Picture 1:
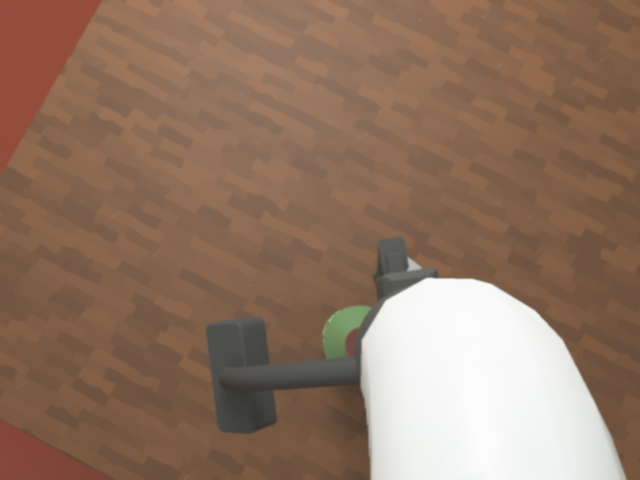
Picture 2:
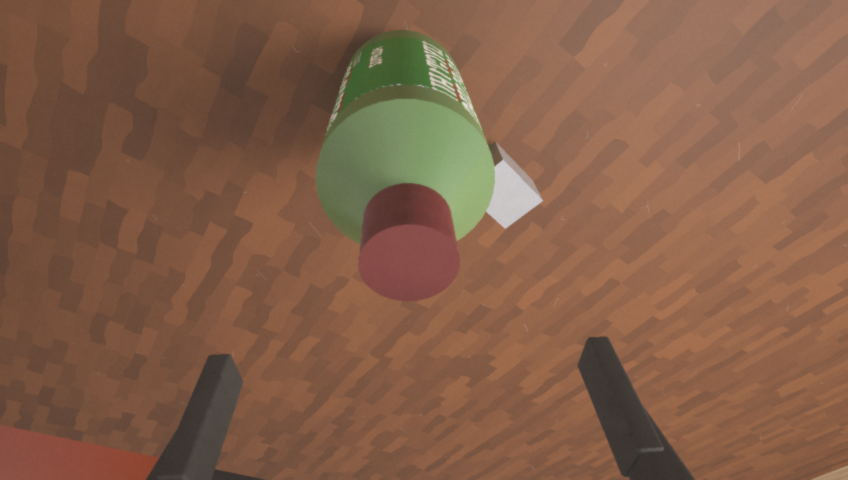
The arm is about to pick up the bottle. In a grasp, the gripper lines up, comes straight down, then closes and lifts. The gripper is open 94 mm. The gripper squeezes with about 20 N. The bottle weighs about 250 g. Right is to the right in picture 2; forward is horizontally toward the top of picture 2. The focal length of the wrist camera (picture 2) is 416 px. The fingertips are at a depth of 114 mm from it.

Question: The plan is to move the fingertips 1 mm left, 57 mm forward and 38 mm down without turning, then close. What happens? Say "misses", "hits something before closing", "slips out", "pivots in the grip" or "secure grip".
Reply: misses

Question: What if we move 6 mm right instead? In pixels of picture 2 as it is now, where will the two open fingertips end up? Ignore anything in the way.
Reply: (262, 366) and (604, 350)

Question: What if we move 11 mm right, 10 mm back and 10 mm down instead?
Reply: (294, 357) and (598, 343)

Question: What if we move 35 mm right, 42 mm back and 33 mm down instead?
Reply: (380, 355) and (612, 344)

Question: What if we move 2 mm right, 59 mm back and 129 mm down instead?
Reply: (333, 241) and (488, 236)

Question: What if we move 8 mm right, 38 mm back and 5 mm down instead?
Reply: (297, 423) and (572, 408)

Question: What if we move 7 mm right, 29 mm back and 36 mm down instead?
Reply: (306, 330) and (549, 320)

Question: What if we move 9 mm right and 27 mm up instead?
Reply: (242, 470) and (659, 446)
